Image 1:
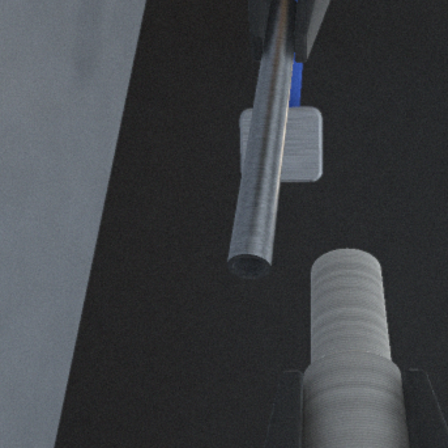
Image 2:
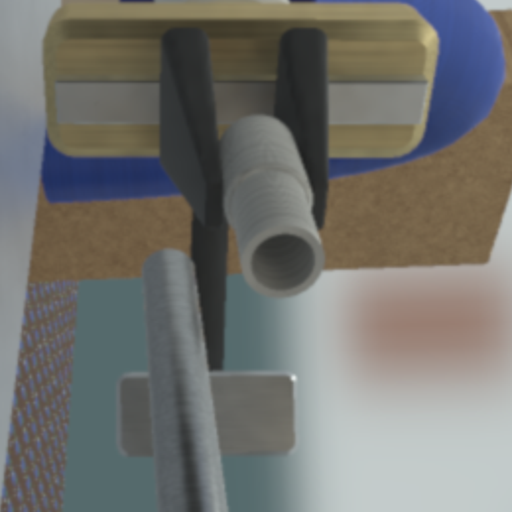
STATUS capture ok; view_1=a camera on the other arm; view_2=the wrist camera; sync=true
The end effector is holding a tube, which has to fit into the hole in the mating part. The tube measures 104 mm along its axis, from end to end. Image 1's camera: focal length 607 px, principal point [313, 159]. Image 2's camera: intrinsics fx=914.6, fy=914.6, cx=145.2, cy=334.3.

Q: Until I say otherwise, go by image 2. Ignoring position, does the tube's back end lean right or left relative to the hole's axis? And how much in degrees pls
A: Right, 1 deg
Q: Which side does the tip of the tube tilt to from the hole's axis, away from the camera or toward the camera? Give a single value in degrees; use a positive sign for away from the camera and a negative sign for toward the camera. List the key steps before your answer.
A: Tip at [167, 270]
50 mm back along its center line: [188, 474]
If it were straight, that would be at [173, 444]
The difference has a component of 33.6 px away from the camera
At about 5.35 px/mm, that's 33.6 / 5.35 = 6.3 mm
Its back end leans asin(6.3 / 50) = 7° that way, so its tip points toward the camera
Answer: -7
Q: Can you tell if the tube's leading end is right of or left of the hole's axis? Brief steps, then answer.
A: Tip at [167, 270], hole at [282, 262]
Gap along the axis ≈ 0.7 mm
Pushed straight in, it lands at [167, 268]
Its miss has a component of 114.8 px left
Scale that way ≈ 5.37 px/mm
Offset = 114.8 / 5.37 = 21.4 mm
Answer: Left
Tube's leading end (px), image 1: [249, 266]
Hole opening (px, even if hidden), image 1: [346, 272]
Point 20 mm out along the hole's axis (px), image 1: [342, 209]
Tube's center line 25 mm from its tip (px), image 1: [260, 182]
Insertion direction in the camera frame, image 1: [0.00, 0.64, -0.77]
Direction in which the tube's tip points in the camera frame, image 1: [-0.04, 0.72, -0.69]
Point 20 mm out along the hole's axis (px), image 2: [297, 319]
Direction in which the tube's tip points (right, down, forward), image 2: [-0.04, -0.64, 0.76]
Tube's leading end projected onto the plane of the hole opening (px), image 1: [248, 269]
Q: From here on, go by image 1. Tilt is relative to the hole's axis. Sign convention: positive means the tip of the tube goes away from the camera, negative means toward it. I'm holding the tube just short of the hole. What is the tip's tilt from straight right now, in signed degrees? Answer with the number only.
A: 7
